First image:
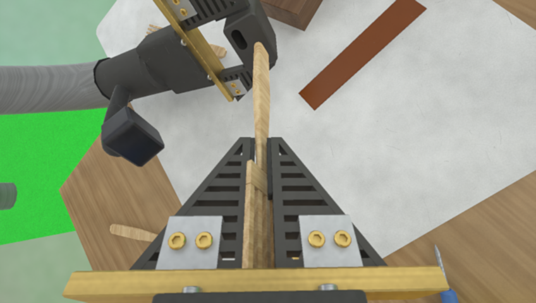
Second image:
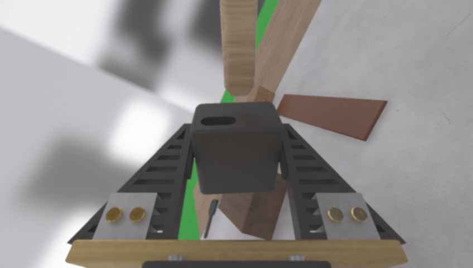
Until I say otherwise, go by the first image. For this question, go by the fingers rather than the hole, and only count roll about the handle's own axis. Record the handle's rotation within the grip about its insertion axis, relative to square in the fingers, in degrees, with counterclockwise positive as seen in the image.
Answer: +31°

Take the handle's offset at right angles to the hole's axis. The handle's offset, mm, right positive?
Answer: 15.5 mm

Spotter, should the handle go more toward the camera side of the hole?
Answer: Yes

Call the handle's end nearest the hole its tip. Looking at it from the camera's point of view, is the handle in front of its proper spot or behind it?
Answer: behind
